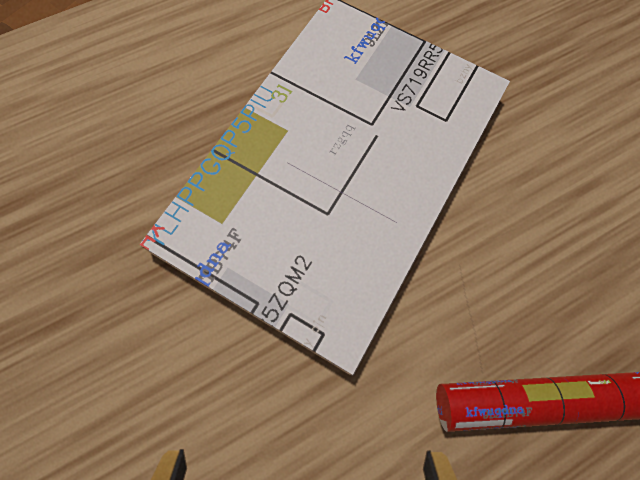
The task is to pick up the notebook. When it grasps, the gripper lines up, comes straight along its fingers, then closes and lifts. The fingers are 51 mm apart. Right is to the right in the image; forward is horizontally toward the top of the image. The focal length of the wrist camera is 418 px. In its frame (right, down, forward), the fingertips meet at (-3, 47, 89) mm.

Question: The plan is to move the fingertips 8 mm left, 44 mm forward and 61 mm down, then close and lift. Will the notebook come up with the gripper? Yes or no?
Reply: No

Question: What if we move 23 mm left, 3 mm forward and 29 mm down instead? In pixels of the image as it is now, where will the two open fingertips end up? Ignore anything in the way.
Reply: (132, 428) and (315, 429)
